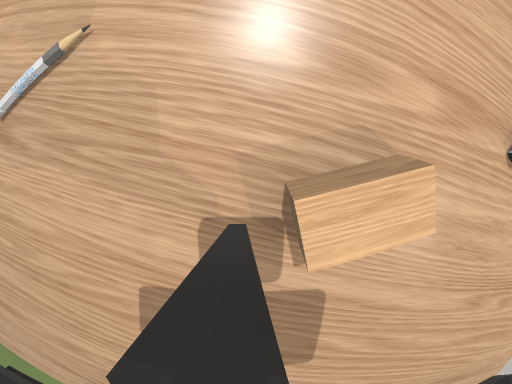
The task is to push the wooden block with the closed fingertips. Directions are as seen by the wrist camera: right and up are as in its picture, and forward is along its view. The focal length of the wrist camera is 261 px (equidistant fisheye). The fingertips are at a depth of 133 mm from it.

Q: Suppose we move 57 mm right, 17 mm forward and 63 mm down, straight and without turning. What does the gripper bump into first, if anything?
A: Nothing

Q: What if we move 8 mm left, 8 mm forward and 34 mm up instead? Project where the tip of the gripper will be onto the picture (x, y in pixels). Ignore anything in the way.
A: [224, 170]

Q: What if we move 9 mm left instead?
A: [219, 234]

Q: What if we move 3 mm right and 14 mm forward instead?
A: [244, 230]

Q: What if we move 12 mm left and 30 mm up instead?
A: [215, 176]

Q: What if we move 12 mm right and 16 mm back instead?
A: [261, 241]

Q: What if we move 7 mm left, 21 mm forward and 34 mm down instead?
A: [229, 283]
